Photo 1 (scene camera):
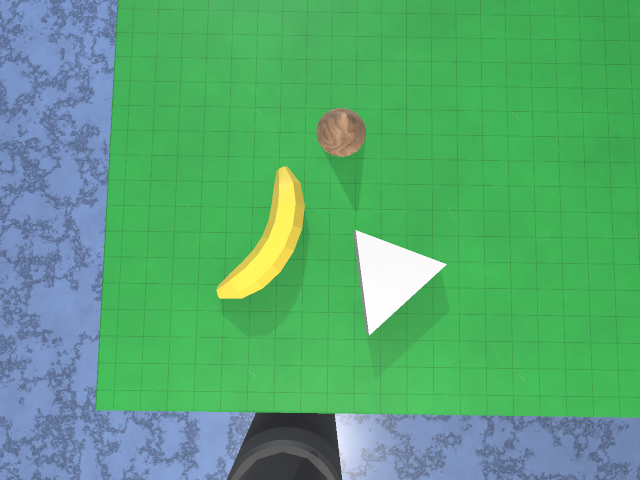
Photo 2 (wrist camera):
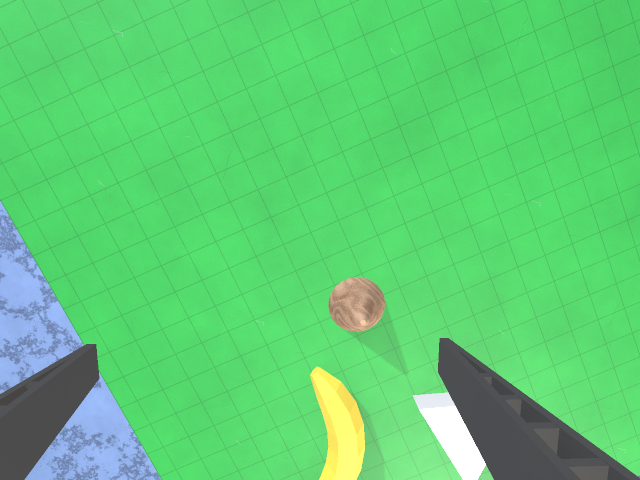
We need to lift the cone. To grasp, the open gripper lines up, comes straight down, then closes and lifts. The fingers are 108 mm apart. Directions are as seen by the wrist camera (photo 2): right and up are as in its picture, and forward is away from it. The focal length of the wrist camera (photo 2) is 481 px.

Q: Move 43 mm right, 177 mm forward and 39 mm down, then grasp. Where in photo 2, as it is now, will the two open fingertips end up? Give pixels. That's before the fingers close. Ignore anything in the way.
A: (280, 353) and (437, 350)

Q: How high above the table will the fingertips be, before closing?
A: 23 mm

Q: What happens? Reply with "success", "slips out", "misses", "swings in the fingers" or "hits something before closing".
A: misses

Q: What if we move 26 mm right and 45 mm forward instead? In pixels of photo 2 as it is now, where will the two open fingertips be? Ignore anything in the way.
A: (213, 333) and (474, 329)

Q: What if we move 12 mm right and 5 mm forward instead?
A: (141, 357) and (471, 351)

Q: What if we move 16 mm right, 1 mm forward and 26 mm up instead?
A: (149, 279) and (487, 275)

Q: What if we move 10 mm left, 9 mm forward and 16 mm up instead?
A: (81, 305) and (403, 301)
